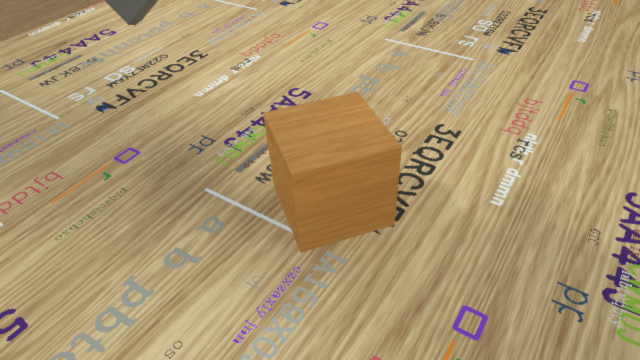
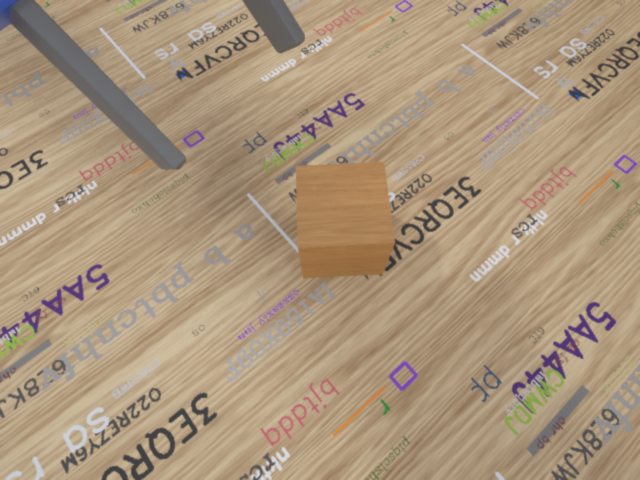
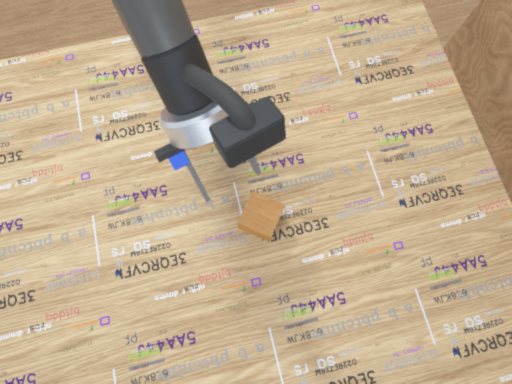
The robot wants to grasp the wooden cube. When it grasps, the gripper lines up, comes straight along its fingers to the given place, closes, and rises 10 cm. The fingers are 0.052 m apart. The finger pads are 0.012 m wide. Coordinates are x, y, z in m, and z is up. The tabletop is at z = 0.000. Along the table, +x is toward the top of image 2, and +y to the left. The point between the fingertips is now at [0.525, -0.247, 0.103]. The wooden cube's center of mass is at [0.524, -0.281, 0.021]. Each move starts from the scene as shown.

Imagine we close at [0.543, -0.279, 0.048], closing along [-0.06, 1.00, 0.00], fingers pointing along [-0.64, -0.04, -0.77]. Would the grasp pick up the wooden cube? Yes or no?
No

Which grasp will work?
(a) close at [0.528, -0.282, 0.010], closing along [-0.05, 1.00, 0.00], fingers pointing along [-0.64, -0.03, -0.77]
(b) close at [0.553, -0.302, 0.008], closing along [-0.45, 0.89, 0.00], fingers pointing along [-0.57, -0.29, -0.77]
(a)

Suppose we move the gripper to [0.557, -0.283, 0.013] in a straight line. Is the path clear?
No.
